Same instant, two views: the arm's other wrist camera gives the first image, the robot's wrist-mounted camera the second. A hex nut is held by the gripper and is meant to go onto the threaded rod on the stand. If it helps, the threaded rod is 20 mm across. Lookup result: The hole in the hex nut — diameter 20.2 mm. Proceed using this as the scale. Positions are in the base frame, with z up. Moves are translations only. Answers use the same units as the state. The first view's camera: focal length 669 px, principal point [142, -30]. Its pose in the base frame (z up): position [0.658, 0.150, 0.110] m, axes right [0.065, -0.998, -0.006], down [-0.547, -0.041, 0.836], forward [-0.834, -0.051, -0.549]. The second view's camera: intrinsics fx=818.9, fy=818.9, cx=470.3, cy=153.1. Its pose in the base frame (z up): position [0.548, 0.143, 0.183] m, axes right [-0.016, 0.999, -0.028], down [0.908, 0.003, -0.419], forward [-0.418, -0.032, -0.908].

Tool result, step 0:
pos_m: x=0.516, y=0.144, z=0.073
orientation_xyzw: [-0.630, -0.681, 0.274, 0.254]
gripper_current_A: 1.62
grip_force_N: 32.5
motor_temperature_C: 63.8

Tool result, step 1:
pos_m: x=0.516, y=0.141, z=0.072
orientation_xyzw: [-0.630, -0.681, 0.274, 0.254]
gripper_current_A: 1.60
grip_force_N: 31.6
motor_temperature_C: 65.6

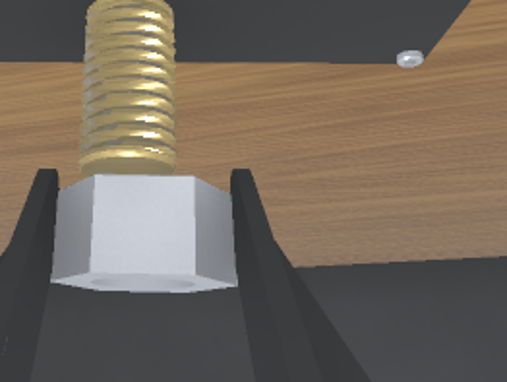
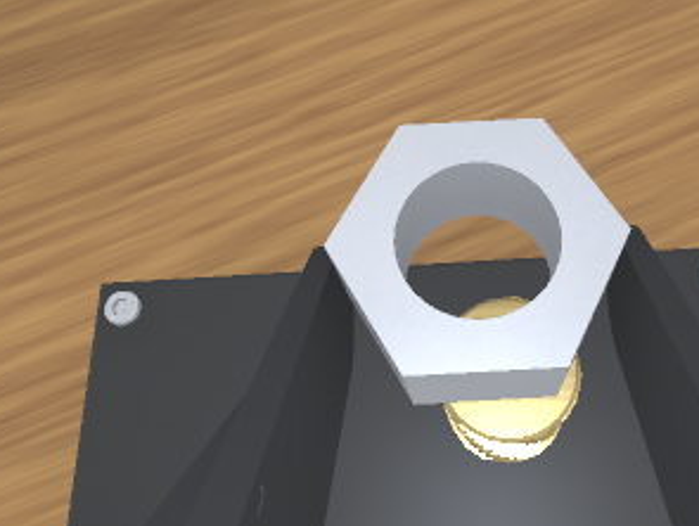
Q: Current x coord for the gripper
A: 0.516 m

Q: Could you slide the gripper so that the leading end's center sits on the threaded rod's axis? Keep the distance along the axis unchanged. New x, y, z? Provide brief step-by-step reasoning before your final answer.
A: Now at x=0.516, y=0.141, z=0.072
Move by x=0.011, y=0.004, z=0.000
x: 0.516 + 0.011 = 0.527
y: 0.141 + 0.004 = 0.145
z: 0.072 + 0.000 = 0.072
Answer: x=0.527, y=0.145, z=0.072

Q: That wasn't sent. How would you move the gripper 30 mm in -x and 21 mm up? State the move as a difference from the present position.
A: x=-0.030, y=0.000, z=0.021
